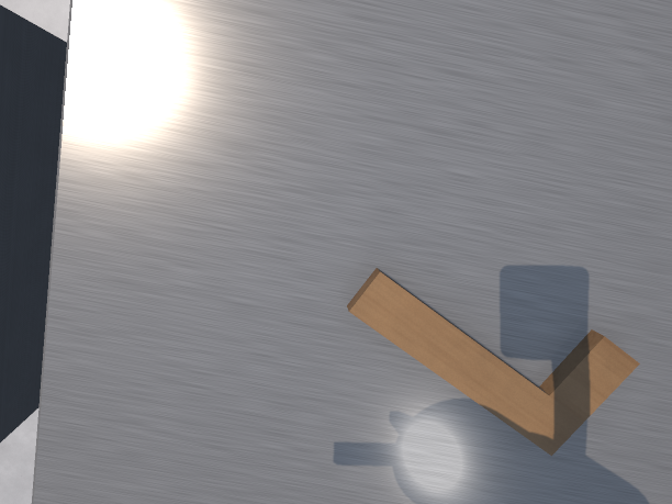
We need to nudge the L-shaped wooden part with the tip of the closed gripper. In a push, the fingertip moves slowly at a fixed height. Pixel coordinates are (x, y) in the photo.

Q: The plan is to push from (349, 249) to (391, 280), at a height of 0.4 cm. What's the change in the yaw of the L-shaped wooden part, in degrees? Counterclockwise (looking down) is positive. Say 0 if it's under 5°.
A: 0
